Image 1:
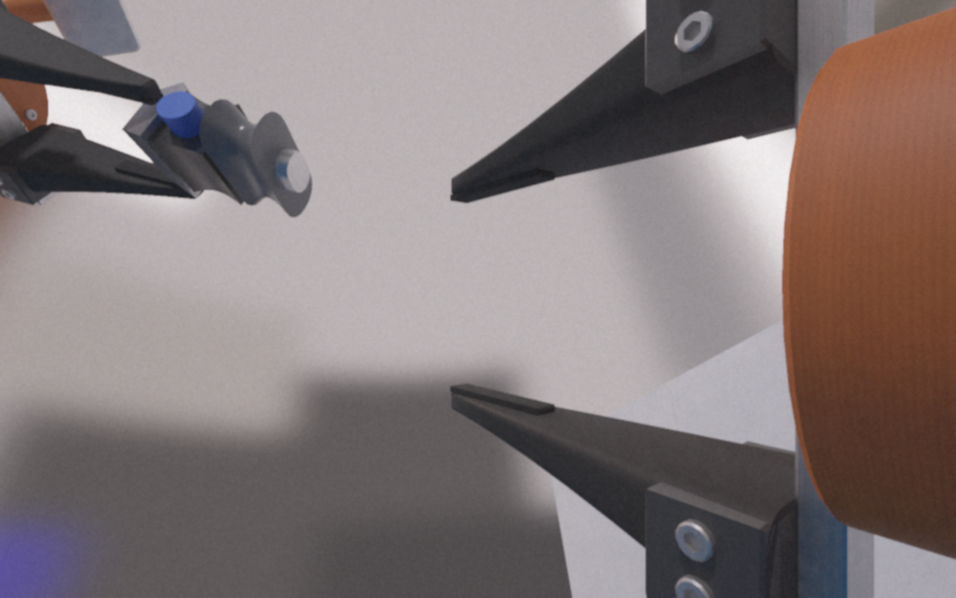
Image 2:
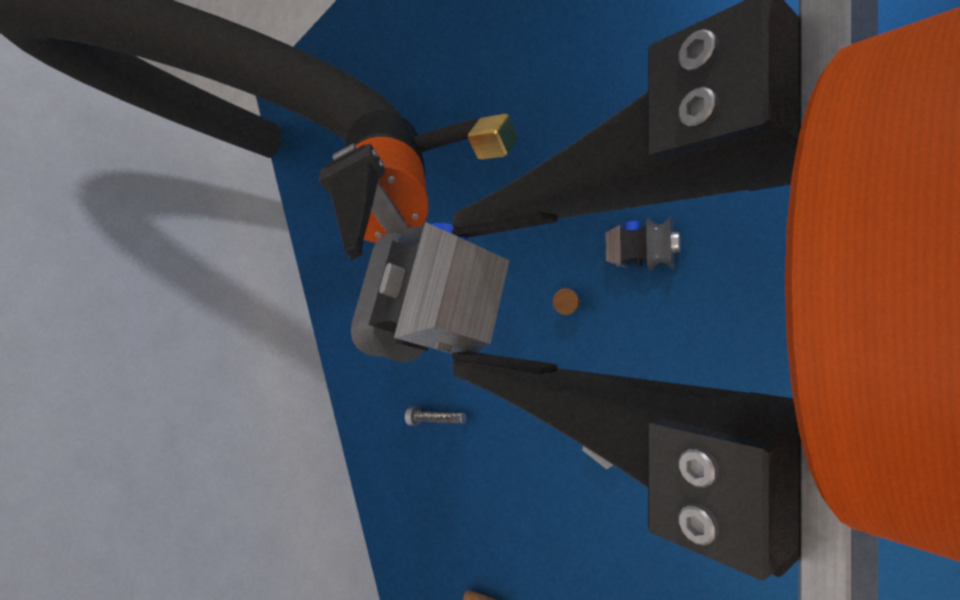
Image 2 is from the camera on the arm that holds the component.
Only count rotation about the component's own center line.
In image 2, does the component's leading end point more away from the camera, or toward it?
away

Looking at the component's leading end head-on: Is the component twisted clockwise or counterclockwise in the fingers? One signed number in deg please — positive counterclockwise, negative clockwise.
+17
